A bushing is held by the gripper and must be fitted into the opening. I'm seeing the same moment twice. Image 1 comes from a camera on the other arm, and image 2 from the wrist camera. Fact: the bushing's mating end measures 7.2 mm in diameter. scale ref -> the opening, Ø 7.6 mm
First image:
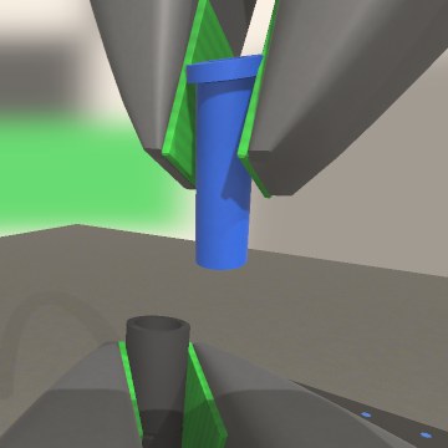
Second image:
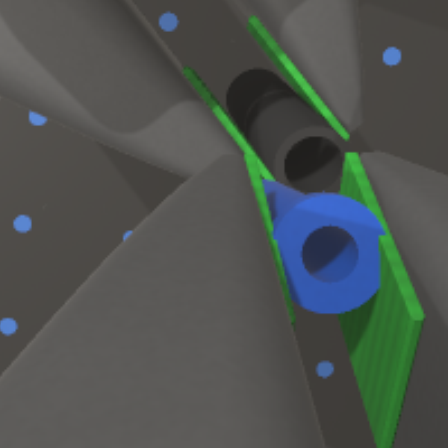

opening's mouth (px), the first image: (157, 323)
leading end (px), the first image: (220, 260)
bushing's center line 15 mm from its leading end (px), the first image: (224, 157)
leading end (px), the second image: (265, 211)
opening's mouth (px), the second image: (313, 164)
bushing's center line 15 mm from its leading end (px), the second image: (296, 231)
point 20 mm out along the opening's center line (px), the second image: (369, 229)
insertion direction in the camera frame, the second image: [-0.06, -0.25, 0.97]
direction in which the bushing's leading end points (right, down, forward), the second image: [-0.02, 0.01, 1.00]
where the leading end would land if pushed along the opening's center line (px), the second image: (244, 177)
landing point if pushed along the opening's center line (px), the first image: (214, 331)

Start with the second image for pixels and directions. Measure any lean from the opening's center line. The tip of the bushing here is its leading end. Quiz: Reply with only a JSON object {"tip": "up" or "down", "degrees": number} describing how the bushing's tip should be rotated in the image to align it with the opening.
{"tip": "up", "degrees": 15}

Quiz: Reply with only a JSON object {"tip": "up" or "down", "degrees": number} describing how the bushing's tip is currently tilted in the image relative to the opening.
{"tip": "down", "degrees": 15}

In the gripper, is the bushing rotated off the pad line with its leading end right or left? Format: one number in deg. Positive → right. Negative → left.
-2

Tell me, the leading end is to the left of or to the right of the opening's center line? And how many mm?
9 mm left

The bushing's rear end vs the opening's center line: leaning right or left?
left

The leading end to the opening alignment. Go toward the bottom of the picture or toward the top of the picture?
up

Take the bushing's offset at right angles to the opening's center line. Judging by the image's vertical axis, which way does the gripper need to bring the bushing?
Up

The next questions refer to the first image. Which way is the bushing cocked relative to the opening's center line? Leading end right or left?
right

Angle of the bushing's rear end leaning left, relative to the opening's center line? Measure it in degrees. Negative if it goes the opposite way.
4
